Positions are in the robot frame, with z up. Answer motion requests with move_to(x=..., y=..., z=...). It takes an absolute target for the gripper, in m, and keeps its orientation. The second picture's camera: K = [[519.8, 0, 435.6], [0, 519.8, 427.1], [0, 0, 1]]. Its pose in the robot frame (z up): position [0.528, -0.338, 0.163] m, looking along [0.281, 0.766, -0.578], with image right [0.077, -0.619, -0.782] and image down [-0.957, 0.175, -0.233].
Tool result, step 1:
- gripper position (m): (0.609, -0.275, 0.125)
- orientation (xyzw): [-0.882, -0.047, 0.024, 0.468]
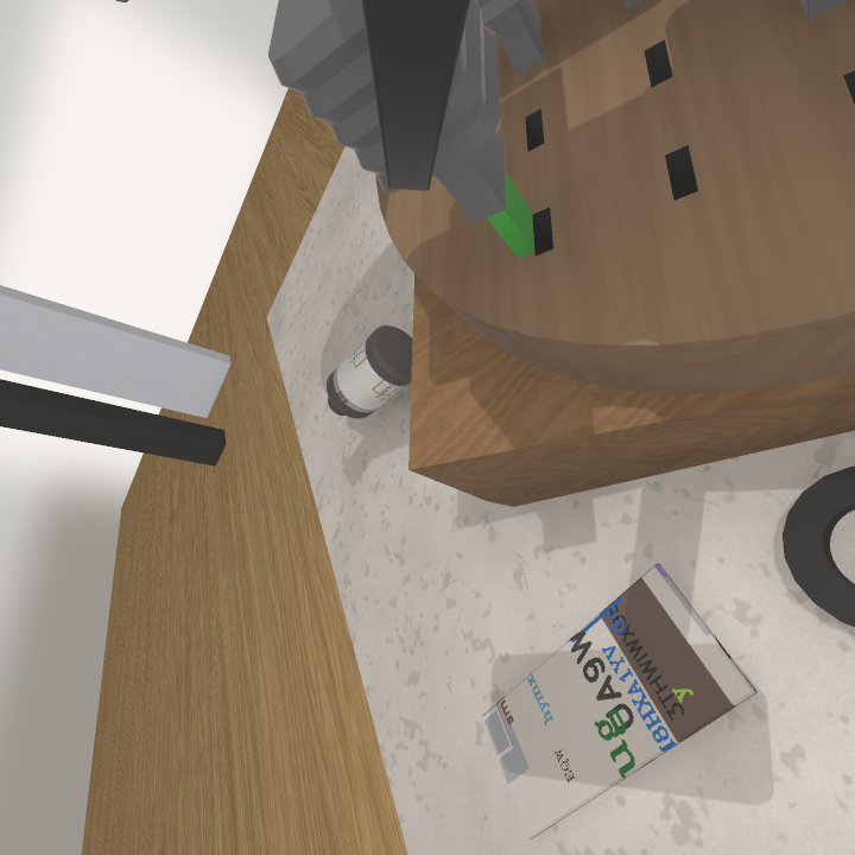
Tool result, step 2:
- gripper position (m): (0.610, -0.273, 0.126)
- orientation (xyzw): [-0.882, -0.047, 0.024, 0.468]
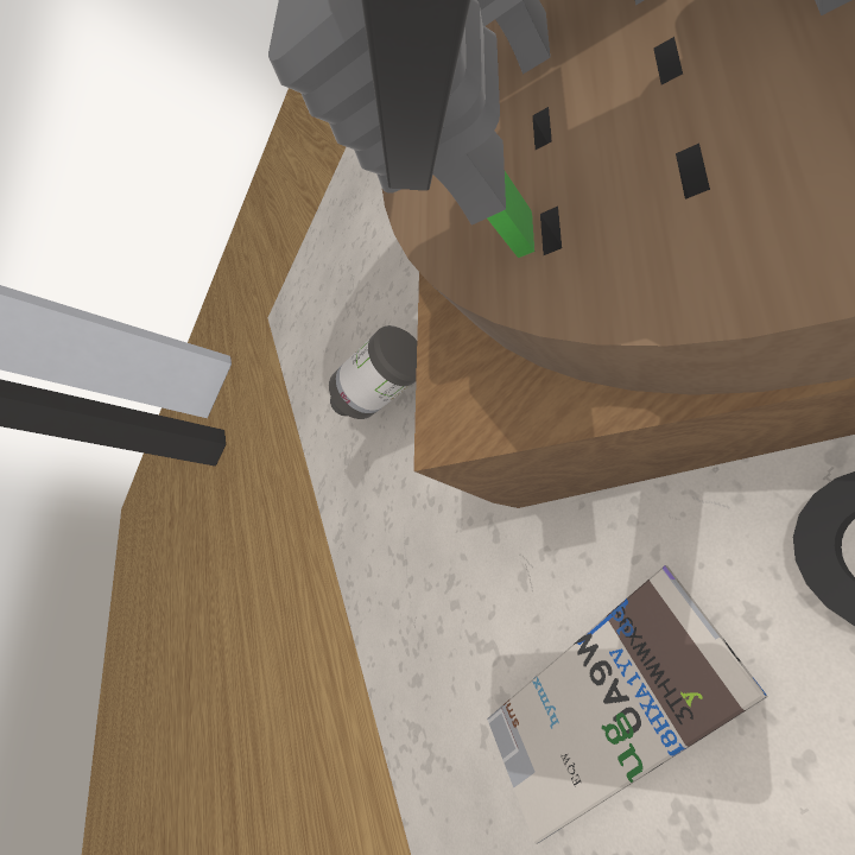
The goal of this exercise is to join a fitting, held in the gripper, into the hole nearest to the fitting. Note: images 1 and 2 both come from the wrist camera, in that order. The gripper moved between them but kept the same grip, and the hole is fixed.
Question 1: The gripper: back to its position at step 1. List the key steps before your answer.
Now at (0.610, -0.273, 0.126)
Move by (-0.001, -0.002, -0.001)
x: 0.610 - 0.001 = 0.609
y: -0.273 - 0.002 = -0.275
z: 0.126 - 0.001 = 0.125
Answer: move_to(x=0.609, y=-0.275, z=0.125)
